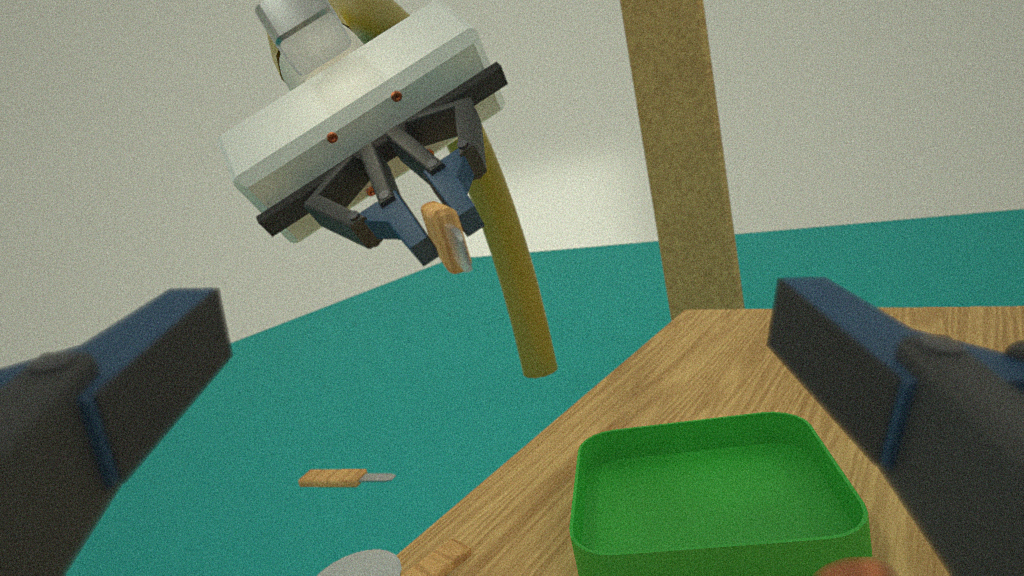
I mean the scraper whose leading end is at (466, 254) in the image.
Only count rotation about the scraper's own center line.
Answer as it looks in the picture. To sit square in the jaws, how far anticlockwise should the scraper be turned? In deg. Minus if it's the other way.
16
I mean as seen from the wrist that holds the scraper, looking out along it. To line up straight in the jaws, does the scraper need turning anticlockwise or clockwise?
clockwise
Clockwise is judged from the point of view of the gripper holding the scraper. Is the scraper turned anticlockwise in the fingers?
yes
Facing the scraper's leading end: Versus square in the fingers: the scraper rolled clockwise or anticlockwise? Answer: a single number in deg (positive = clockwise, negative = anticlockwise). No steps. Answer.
16
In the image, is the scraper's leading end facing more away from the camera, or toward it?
toward
